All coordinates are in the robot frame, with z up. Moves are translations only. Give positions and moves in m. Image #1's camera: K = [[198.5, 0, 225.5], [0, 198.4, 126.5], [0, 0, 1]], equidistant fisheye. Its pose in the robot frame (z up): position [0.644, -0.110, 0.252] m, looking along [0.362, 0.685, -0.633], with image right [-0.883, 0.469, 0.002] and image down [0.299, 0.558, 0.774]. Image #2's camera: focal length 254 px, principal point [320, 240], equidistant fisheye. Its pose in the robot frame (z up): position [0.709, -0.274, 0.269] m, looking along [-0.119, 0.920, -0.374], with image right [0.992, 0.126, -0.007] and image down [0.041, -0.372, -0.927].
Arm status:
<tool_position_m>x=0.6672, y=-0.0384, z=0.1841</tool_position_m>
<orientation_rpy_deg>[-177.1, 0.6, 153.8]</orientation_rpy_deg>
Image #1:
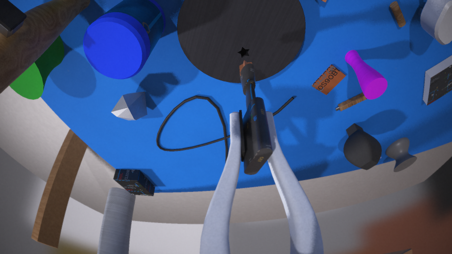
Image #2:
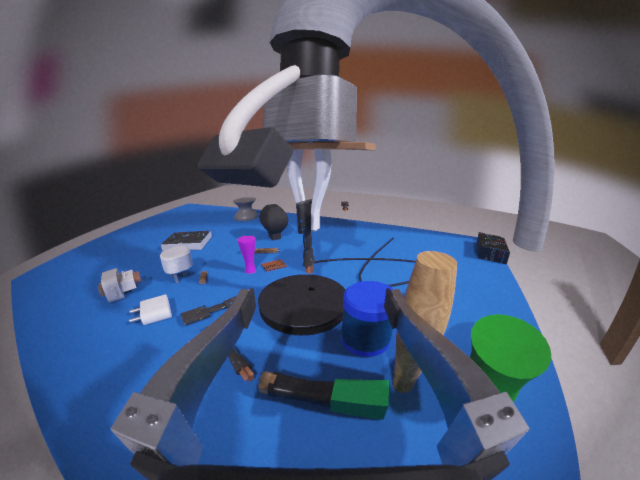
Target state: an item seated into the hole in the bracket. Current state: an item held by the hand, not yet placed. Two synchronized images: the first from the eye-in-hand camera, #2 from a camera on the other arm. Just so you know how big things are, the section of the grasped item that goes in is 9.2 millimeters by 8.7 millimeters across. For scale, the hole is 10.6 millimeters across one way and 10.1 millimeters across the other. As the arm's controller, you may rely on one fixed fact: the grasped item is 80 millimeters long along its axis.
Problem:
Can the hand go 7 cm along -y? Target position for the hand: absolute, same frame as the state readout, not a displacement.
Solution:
x=0.6672, y=-0.1084, z=0.1841
